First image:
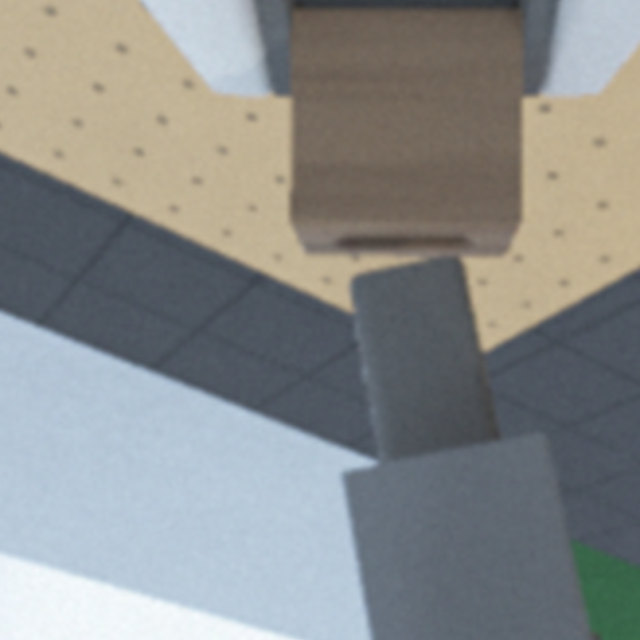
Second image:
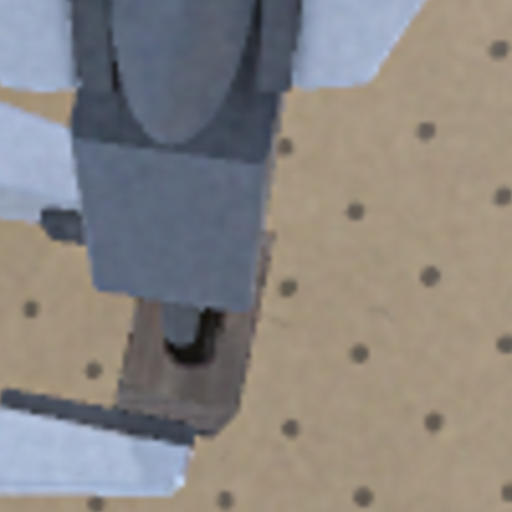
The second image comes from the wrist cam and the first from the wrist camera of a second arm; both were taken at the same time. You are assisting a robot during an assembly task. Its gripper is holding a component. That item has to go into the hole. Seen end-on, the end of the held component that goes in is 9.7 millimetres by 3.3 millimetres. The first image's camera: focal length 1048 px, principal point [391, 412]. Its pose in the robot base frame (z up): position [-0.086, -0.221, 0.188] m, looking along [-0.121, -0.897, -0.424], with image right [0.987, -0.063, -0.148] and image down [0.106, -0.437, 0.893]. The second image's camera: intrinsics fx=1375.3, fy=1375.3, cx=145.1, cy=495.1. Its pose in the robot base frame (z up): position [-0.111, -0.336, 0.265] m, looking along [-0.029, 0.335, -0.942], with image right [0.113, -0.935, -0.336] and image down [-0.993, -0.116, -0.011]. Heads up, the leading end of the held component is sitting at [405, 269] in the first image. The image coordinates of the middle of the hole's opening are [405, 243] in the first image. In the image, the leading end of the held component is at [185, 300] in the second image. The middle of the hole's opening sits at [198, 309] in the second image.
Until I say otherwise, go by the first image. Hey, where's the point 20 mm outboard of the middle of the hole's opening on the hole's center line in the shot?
[404, 482]

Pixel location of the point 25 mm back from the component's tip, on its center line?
[465, 571]

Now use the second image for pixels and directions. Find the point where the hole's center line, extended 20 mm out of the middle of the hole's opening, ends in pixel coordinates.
[223, 259]

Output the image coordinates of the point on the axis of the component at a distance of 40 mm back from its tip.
[185, 50]

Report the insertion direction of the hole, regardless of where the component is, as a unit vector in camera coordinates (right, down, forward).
[-0.06, 0.07, 1.00]

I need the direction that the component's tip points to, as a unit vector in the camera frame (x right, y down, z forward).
[0.03, 0.28, 0.96]

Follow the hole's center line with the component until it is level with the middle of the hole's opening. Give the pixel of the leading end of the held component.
[183, 305]

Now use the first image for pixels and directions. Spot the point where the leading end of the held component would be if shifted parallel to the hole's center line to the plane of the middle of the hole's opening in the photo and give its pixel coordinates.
[405, 239]

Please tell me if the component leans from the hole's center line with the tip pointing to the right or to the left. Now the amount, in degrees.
Left, 11 degrees

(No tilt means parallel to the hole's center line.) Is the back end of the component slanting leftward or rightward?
It slants rightward.

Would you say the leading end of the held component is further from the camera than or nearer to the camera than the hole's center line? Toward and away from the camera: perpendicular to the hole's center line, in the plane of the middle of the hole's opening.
Nearer

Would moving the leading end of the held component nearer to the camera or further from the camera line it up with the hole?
Further

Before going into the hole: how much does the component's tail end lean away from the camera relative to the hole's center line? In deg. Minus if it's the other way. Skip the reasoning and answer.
-8

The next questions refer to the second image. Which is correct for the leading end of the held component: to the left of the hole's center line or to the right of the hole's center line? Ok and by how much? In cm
Left, 0.15 cm

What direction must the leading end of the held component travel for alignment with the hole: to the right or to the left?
Right

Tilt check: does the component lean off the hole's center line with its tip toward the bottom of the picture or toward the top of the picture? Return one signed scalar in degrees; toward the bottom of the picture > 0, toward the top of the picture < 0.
12

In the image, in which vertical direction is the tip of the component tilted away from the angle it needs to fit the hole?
Down
